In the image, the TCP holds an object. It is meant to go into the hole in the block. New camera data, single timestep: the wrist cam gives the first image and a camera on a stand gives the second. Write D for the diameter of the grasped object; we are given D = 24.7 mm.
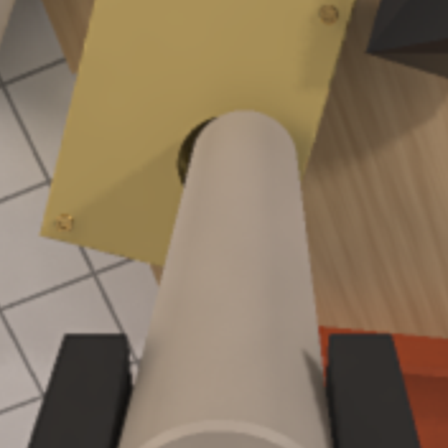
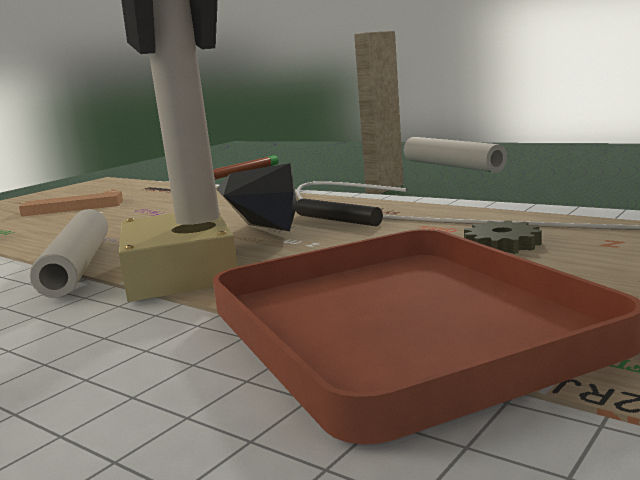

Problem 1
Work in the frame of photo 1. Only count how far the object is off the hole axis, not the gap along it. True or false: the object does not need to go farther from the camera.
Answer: False
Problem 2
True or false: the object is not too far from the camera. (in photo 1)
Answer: True
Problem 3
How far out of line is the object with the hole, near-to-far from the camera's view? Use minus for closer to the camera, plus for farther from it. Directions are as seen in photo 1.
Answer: -3 mm
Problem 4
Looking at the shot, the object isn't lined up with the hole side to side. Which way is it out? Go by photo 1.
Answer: Right
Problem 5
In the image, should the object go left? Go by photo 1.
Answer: Yes
